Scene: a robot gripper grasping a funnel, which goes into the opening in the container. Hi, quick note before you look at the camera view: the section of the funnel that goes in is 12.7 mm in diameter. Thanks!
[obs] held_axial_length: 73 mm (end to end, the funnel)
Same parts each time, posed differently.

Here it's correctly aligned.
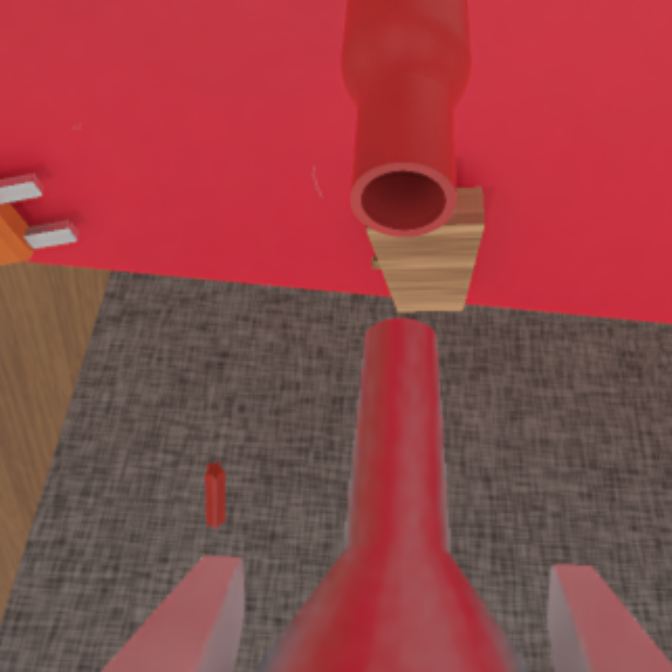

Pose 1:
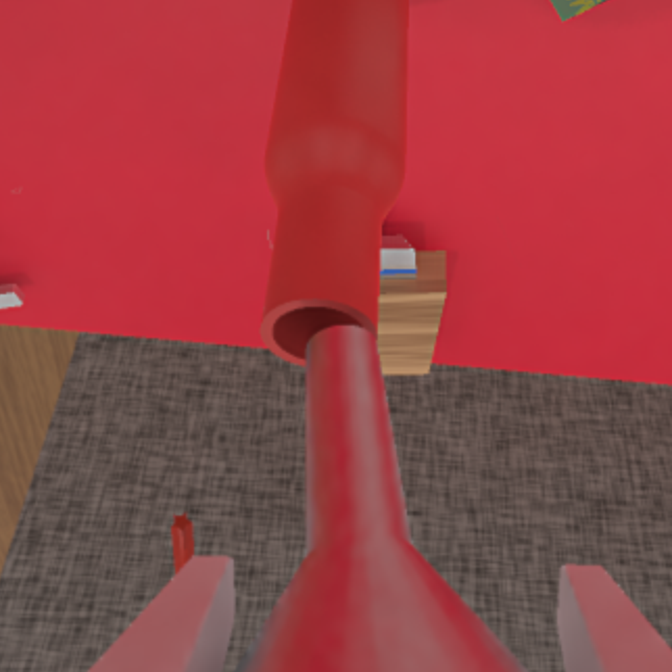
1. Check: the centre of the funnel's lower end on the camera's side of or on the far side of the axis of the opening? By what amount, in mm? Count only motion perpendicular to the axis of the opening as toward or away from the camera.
camera's side, 2.5 mm
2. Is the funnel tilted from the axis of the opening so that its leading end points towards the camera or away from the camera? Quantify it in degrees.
away, 4°
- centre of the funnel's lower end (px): [341, 348]
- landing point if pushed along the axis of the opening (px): [343, 327]
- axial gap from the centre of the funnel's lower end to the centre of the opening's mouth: 3.7 mm

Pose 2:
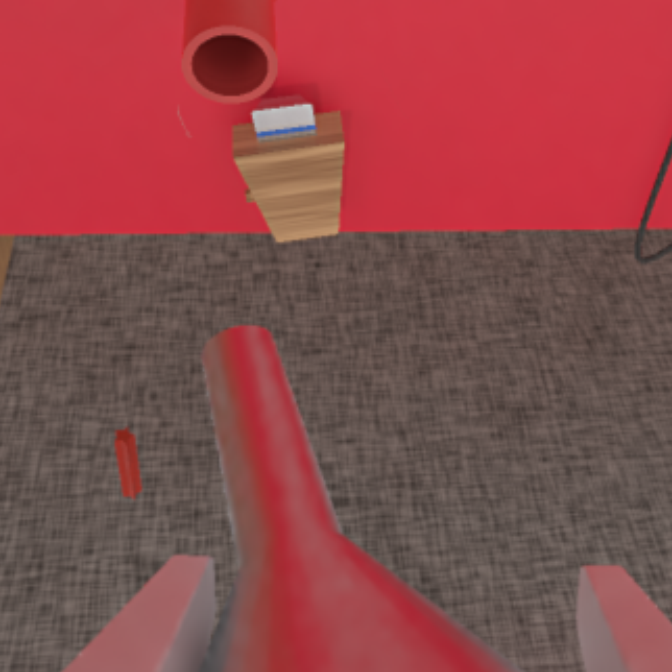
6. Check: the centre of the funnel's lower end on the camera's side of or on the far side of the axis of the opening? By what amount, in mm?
far side, 4.5 mm
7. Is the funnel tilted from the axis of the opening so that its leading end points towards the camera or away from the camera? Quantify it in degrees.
away, 2°
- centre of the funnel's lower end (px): [238, 349]
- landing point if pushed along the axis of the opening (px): [235, 86]
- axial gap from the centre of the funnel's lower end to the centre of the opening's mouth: 59.1 mm

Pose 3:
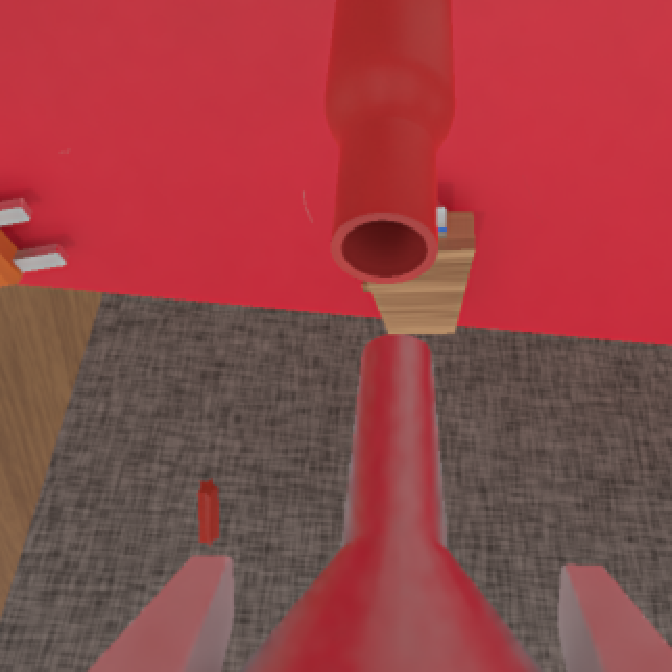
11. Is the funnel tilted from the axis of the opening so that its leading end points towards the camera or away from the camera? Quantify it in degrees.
away, 8°
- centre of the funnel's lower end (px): [396, 358]
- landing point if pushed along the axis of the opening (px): [399, 250]
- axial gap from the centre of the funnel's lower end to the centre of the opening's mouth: 20.6 mm

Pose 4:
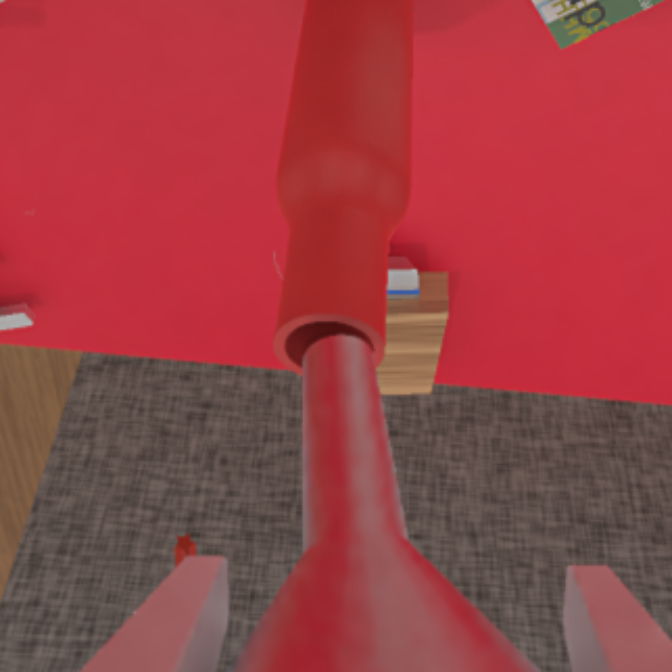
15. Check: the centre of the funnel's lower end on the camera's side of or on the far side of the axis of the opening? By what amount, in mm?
camera's side, 5.7 mm
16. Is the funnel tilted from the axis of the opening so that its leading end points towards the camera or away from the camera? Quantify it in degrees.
away, 7°
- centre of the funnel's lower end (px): [338, 360]
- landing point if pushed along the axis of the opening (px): [340, 327]
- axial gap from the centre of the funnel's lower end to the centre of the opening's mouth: 6.0 mm

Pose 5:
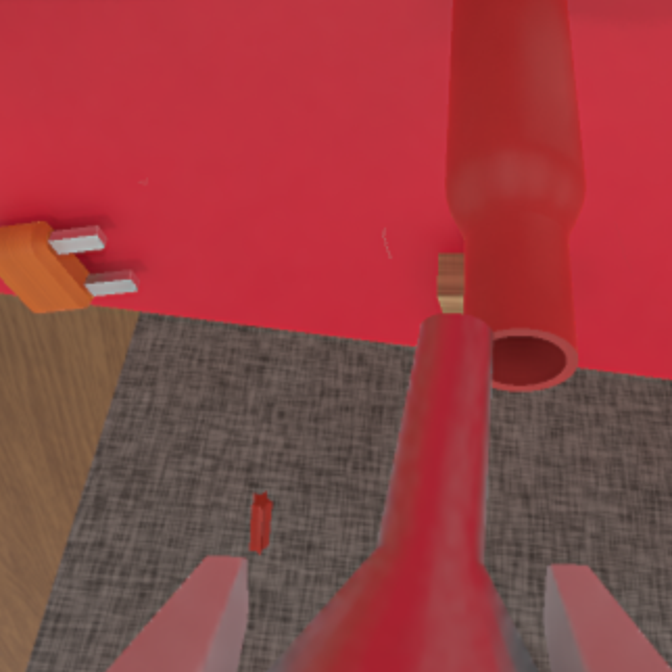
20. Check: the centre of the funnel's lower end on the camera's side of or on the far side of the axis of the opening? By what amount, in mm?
camera's side, 12.6 mm
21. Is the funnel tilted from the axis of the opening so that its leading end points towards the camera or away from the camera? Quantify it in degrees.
towards, 2°
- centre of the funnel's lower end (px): [456, 333]
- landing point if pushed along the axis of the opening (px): [457, 311]
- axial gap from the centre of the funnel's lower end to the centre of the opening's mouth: 3.6 mm
